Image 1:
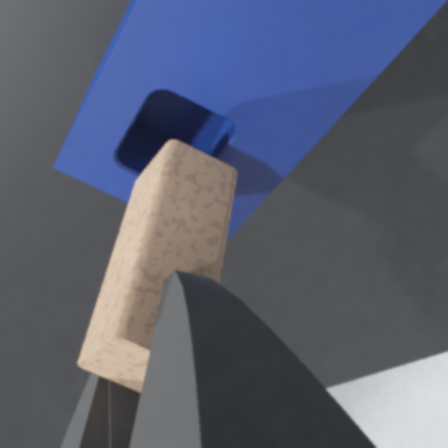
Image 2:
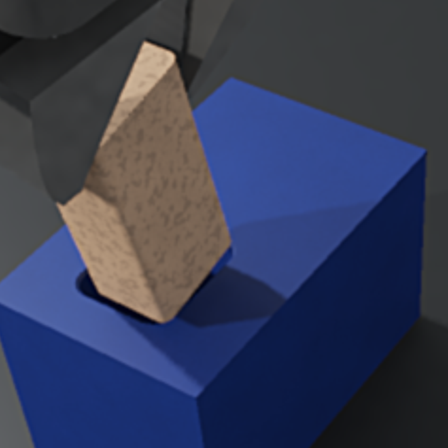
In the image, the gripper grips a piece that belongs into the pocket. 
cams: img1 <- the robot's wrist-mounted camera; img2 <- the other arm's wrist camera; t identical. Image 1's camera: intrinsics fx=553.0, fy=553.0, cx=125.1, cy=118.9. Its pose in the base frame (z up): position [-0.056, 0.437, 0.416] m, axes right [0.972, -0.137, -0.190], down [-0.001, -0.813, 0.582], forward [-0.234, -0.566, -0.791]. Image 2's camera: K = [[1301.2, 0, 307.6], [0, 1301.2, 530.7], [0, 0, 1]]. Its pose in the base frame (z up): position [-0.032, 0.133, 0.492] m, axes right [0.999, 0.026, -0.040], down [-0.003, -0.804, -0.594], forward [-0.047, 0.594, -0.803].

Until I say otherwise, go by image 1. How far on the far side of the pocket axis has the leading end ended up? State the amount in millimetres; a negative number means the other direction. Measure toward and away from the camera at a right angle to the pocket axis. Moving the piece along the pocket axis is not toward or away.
5.4
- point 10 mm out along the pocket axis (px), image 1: (167, 169)

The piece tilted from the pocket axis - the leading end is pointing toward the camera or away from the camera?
toward
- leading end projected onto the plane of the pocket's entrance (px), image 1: (186, 163)

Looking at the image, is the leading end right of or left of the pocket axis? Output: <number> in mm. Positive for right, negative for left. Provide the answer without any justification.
4.4

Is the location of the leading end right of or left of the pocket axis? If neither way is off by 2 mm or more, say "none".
right
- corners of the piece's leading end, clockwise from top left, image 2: (162, 205), (235, 238), (167, 325), (93, 289)
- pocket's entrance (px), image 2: (156, 266)

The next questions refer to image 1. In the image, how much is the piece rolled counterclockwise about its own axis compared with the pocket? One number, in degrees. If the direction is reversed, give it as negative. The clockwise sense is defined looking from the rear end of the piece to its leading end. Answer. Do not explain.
-0.8
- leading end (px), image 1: (184, 178)
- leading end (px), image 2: (164, 264)
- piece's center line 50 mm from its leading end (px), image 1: (137, 368)

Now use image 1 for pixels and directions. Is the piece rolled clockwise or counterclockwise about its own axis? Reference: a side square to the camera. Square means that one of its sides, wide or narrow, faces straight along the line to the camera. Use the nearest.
clockwise
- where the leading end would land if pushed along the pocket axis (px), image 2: (168, 285)

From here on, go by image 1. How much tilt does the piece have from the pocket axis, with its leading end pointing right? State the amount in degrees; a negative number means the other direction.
3.6

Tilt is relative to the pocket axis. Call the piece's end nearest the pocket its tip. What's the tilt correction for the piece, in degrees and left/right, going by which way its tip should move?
3.6° left
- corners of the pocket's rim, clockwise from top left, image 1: (156, 85), (241, 127), (187, 197), (110, 161)
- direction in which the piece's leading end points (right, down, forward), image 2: [0.15, 0.44, 0.88]
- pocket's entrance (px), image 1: (172, 145)
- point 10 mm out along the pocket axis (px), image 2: (149, 230)
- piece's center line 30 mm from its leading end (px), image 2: (126, 165)
